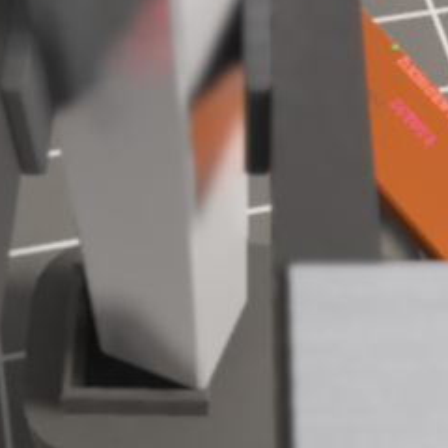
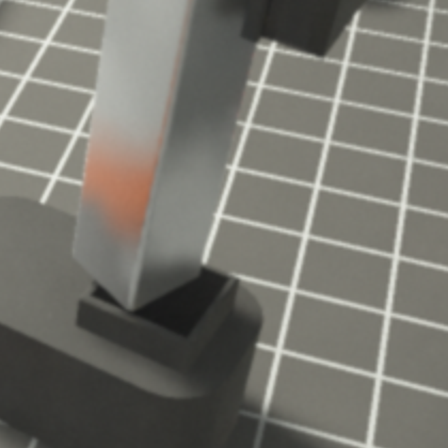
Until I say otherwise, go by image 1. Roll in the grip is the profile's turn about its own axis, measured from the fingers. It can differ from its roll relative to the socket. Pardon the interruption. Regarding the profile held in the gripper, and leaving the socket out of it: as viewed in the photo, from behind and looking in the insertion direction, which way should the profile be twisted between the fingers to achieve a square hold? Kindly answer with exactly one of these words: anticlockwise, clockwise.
anticlockwise

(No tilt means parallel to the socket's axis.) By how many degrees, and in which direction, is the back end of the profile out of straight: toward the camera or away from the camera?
4°, away from the camera

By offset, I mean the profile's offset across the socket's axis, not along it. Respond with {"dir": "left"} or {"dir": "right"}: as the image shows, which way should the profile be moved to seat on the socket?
{"dir": "left"}

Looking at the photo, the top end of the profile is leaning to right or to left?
left

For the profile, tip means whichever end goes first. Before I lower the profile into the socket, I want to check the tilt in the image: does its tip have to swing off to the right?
No

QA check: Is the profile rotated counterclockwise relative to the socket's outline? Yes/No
No
